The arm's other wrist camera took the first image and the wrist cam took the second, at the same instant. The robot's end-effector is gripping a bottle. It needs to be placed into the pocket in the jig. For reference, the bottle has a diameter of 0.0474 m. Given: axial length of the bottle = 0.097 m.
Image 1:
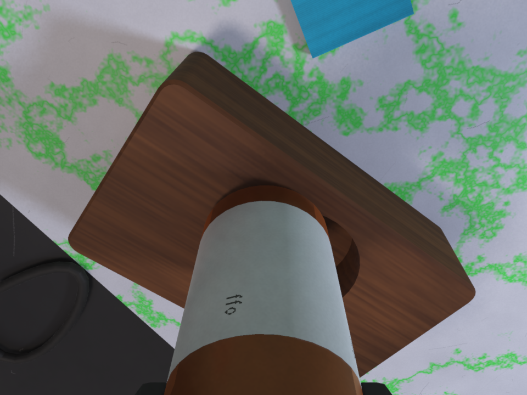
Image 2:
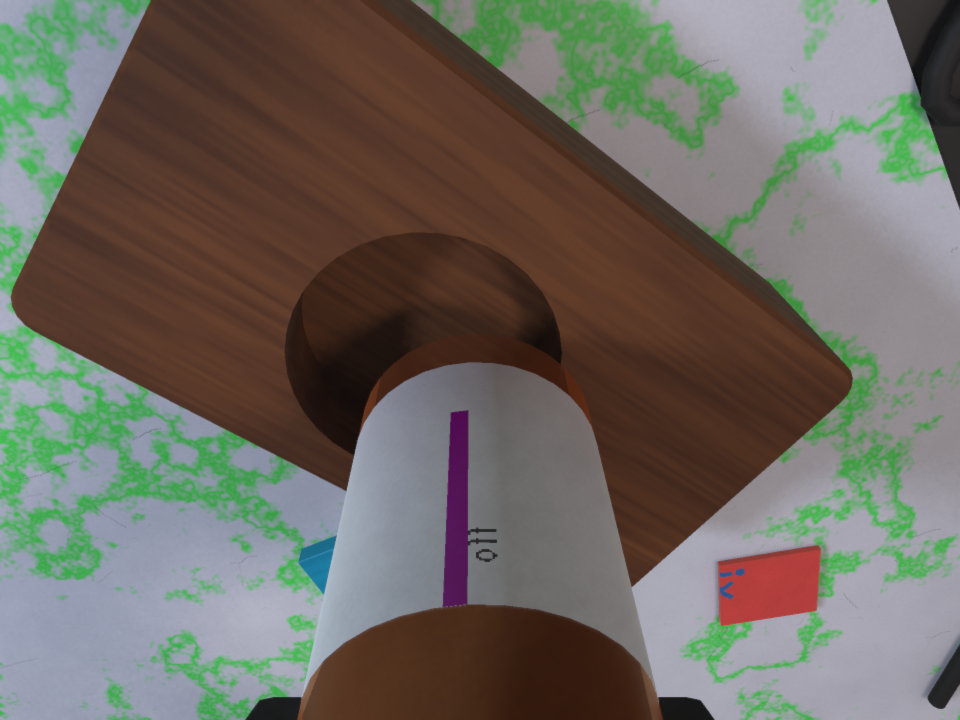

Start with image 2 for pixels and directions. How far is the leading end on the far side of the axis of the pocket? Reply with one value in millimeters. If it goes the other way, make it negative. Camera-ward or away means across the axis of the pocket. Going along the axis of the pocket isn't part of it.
+15.6
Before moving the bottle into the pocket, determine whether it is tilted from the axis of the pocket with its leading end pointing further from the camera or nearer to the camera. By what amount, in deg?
1° nearer
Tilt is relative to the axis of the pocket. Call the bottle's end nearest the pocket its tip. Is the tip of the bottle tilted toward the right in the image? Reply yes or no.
yes
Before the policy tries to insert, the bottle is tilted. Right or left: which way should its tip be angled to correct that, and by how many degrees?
Left, 2 degrees
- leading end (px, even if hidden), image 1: (265, 236)
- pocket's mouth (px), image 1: (290, 266)
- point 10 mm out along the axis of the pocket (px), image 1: (291, 284)
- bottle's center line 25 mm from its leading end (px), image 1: (264, 280)
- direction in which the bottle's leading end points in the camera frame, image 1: [0.01, -0.51, 0.86]
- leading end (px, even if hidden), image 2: (476, 428)
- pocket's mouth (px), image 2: (424, 363)
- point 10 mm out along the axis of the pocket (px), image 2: (423, 389)
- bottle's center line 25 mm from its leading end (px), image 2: (477, 508)
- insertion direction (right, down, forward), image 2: [-0.04, -0.50, 0.87]
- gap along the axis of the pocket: 0.9 mm
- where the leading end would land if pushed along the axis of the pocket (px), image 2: (476, 425)
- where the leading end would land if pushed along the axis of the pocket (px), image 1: (265, 235)
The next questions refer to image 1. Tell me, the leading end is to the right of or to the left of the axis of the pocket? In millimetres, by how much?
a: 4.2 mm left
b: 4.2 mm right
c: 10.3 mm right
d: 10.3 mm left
d
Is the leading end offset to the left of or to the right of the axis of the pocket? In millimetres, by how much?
10.3 mm left
